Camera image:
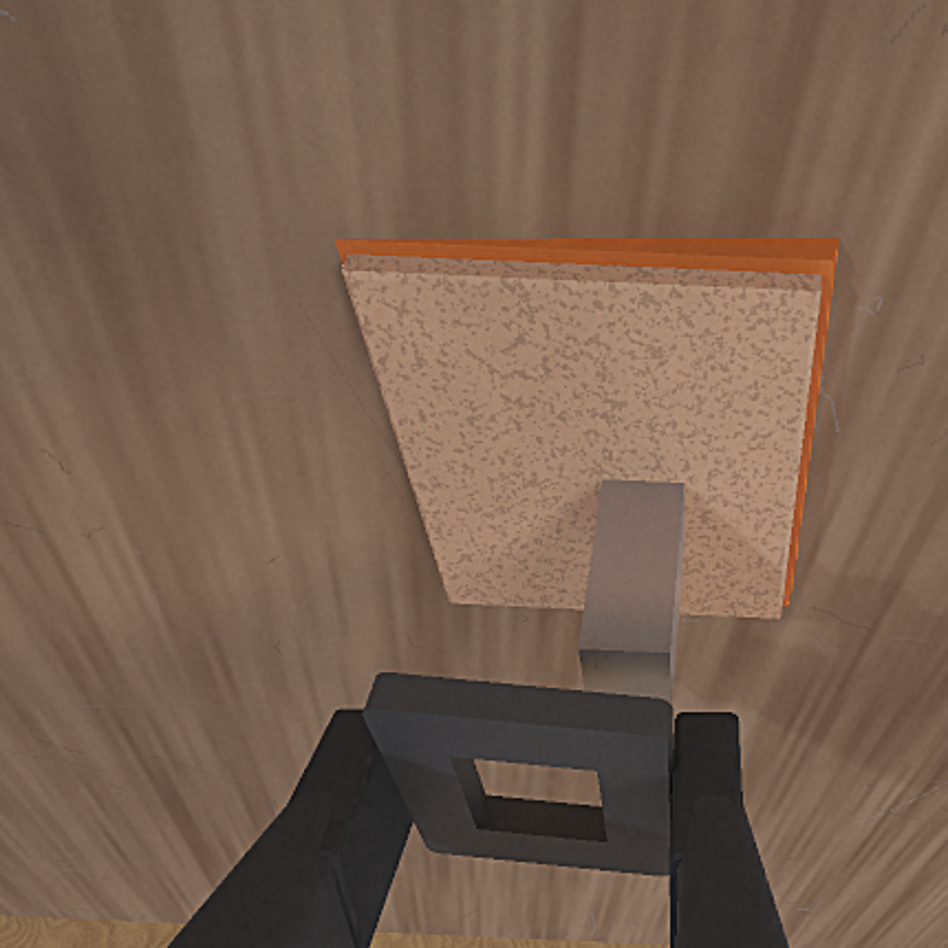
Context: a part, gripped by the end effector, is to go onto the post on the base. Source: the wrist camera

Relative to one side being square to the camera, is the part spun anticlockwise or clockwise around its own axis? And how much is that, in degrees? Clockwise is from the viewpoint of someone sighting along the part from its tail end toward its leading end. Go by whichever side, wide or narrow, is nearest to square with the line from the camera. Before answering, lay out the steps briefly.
Across its leading end, its midline runs from (409, 752) to (675, 779)
Square to the camera, that would run from (405, 734) to (671, 796)
So it's rolled about 14° anticlockwise
=> 14° anticlockwise
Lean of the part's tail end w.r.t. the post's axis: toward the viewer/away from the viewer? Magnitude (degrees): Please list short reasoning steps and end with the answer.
If it were straight, the part would be seen about 60° from end-on
It's seen about 59° from end-on
Its tail end leans 60 - 59 = 1° toward the viewer, so its leading end points away from the viewer
=> 1° toward
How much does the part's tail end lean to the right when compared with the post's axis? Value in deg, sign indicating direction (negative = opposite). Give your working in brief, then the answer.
Leading end at (541, 766)
10 mm back along its center line: (527, 826)
If it were straight, that would be at (531, 828)
The difference has a component of 4.7 px to the left
At about 7.34 px/mm, that's 4.7 / 7.34 = 0.6 mm
Its tail end leans asin(0.6 / 10) = 3° that way, so its leading end points to the right
=> -3
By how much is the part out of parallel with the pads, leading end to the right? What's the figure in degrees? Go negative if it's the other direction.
+6
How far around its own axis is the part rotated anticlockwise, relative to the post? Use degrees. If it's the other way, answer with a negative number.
0
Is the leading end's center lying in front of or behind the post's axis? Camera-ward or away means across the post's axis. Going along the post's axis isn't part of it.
Behind
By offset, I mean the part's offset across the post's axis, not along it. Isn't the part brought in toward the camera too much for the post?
No
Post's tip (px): (626, 678)
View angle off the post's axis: 55°
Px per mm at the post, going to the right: 6.7
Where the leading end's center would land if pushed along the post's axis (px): (554, 678)
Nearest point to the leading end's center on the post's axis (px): (617, 766)
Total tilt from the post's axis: 4°
